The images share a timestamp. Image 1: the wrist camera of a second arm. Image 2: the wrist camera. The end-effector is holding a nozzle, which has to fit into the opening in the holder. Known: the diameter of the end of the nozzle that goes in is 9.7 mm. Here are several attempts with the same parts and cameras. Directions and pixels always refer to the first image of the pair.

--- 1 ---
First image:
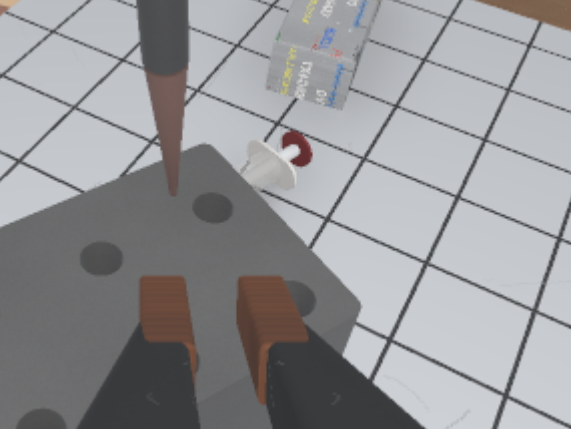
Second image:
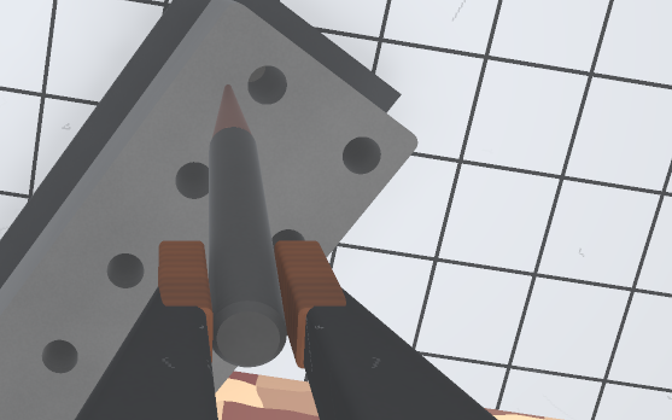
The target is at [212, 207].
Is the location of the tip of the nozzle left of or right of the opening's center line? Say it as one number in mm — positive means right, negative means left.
-10.5
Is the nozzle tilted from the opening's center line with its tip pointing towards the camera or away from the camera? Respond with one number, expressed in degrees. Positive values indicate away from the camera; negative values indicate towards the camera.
7
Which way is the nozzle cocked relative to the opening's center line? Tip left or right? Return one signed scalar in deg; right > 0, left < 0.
5

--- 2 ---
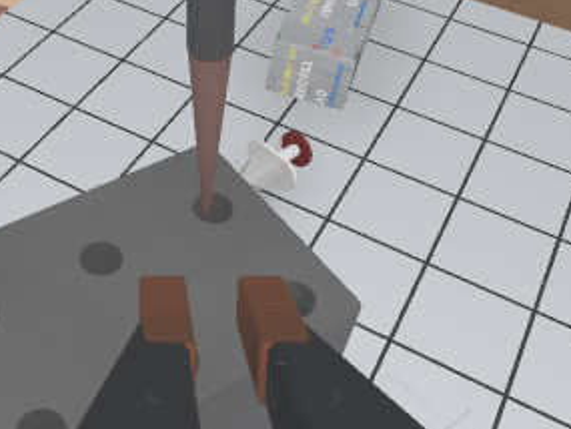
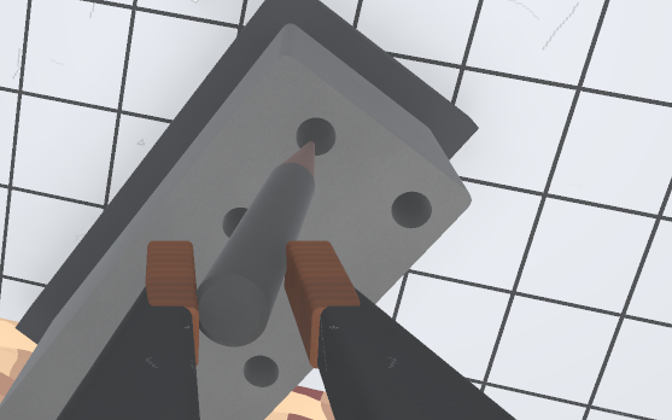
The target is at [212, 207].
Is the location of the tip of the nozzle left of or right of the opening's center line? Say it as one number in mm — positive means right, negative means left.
-1.6
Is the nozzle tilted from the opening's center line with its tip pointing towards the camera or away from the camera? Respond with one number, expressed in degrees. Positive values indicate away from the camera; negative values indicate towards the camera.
-5
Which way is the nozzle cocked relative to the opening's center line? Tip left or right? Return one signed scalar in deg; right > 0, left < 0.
5

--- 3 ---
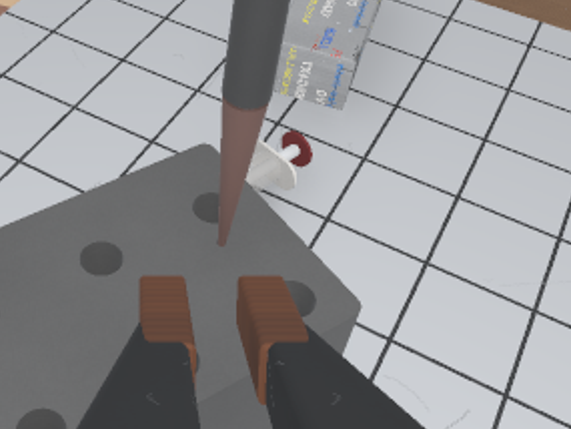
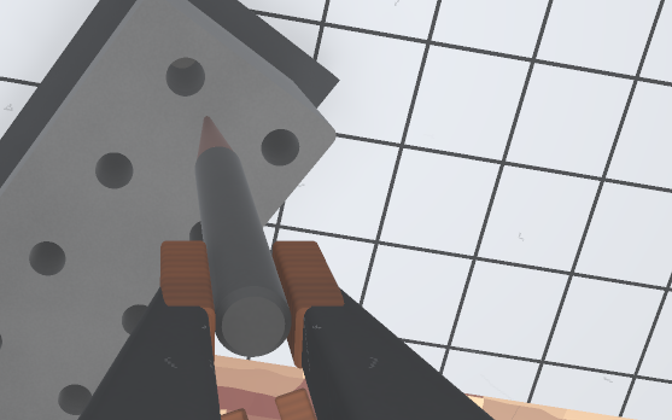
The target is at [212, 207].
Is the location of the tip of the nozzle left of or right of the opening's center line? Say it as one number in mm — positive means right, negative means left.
3.5
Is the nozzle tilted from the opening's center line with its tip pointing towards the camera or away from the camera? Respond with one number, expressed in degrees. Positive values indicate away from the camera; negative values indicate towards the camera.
0
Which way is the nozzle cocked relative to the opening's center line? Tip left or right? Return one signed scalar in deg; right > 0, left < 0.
0

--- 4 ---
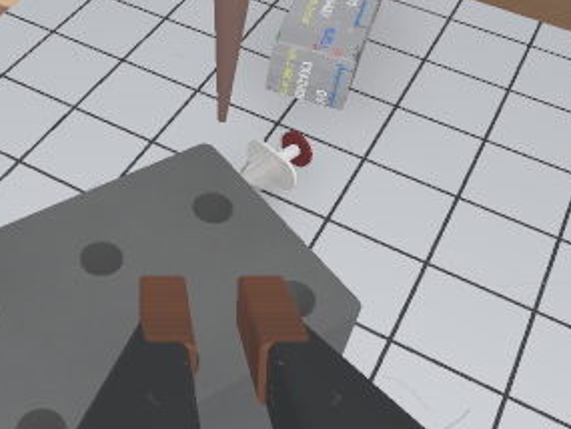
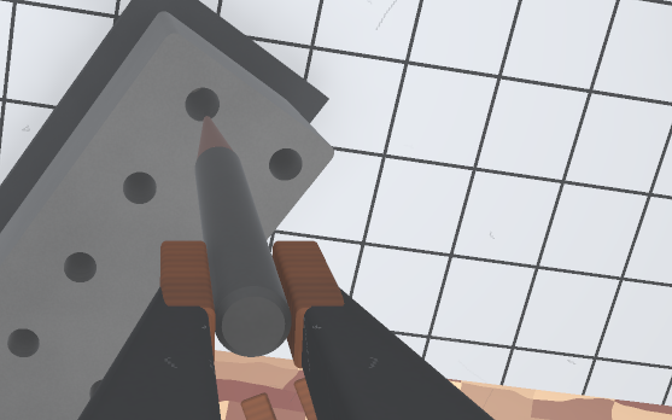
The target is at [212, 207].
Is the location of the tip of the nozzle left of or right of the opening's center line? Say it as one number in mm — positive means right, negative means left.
-0.9
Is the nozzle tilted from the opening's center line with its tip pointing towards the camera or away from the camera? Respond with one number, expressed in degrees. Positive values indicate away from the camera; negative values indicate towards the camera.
0
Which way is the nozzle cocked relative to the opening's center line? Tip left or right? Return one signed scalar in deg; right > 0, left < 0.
3
